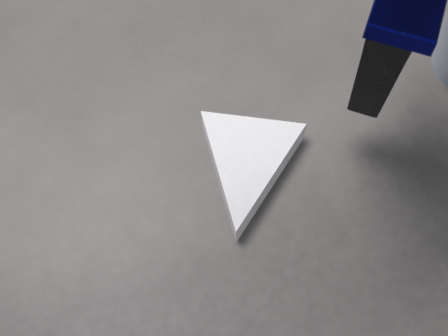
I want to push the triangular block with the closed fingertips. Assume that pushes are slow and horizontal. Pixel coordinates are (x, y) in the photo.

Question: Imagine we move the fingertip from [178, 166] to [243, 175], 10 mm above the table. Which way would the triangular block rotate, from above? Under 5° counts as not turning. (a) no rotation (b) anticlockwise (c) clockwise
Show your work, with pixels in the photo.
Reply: In the photo, it goes mostly right.
The center of mass is at [247, 159].
The push's line passes below the center of mass.
Pushing right, below the center of mass, turns it counterclockwise.
Answer: b
